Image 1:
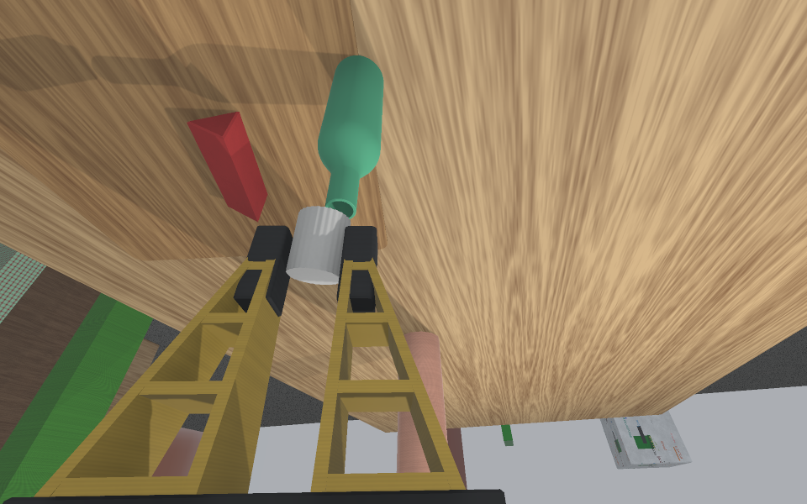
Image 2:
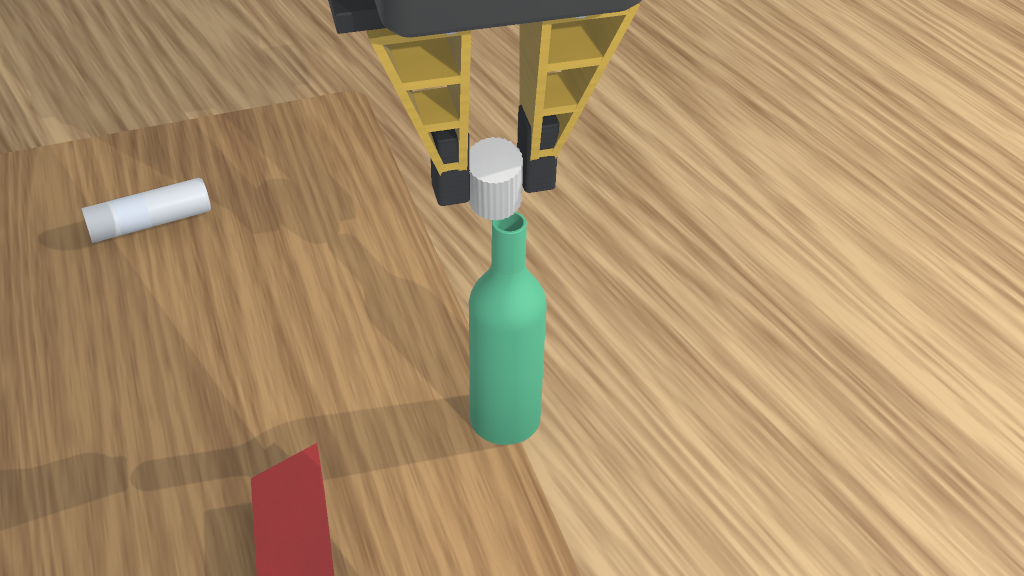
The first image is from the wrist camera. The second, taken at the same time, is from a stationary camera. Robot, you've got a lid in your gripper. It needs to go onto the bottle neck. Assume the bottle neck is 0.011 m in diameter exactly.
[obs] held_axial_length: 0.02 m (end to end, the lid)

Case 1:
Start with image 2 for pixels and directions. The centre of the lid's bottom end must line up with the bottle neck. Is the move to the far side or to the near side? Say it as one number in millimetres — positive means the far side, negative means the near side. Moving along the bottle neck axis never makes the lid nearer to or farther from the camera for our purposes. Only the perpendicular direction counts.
-2.6
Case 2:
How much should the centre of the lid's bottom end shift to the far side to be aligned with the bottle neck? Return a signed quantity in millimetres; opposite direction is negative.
-2.6
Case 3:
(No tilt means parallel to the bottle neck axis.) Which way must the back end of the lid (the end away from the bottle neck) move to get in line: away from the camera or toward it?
Away from the camera
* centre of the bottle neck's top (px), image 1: (340, 210)
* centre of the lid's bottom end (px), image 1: (325, 219)
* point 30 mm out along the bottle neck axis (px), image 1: (329, 282)
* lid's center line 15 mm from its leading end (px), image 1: (317, 261)
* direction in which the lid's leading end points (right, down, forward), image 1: [0.08, -0.92, 0.37]
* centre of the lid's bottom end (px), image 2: (495, 197)
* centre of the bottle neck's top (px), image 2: (509, 221)
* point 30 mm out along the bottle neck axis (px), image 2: (510, 145)
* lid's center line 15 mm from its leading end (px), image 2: (494, 169)
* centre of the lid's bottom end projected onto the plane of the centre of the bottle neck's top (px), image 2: (494, 216)
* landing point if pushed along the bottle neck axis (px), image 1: (328, 202)
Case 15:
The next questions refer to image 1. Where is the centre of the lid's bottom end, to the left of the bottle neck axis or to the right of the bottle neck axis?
left
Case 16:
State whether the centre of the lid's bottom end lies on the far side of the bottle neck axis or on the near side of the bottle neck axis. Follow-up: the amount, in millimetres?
near side, 2.6 mm
